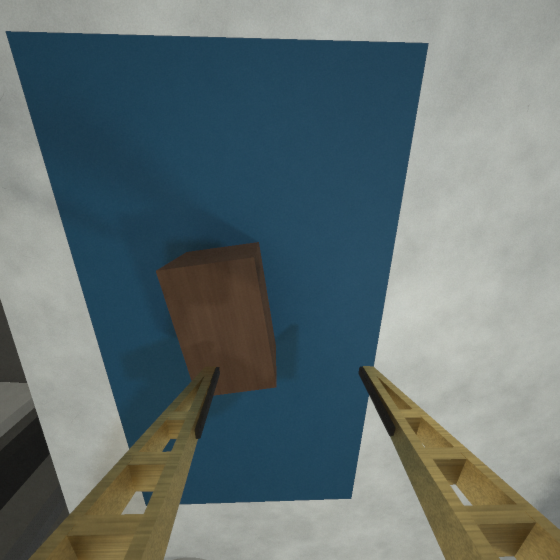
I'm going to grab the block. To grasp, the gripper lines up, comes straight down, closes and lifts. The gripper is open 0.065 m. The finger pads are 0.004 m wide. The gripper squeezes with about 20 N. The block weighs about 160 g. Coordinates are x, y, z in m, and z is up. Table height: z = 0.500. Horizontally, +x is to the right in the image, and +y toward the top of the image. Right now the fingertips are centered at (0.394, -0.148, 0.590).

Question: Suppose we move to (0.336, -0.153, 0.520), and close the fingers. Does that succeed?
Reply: No.
